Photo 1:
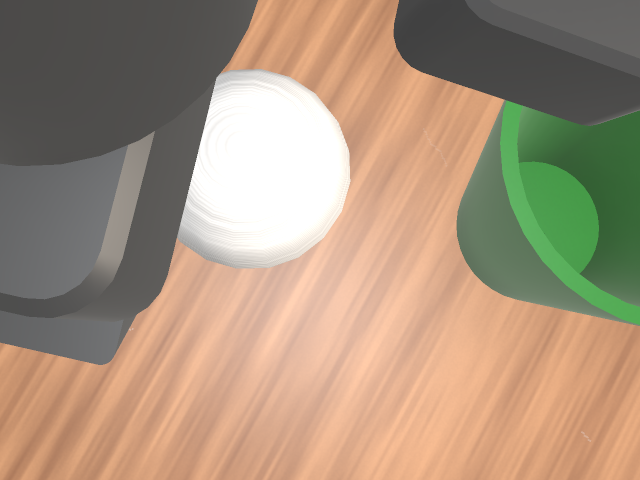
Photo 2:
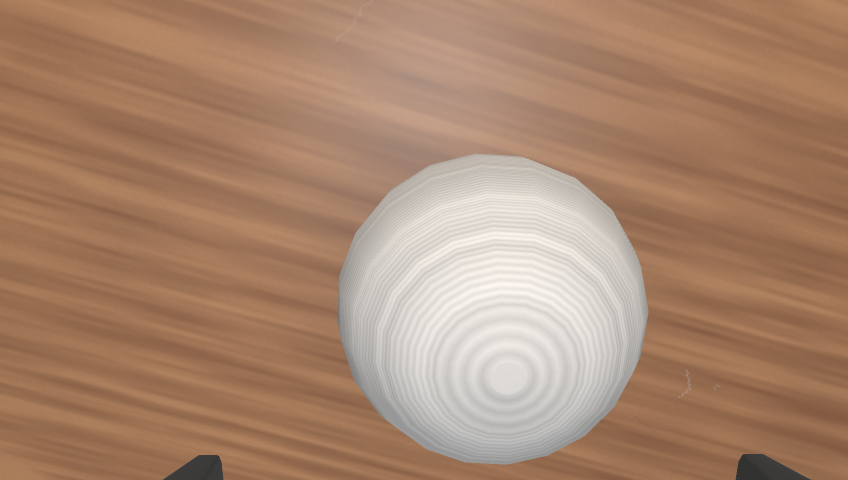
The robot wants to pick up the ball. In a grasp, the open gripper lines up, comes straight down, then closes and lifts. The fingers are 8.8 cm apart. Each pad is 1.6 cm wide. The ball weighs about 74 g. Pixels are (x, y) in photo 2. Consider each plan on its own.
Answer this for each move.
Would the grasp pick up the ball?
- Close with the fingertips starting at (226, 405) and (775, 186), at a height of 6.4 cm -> No.
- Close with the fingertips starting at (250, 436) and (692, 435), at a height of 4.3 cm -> No.
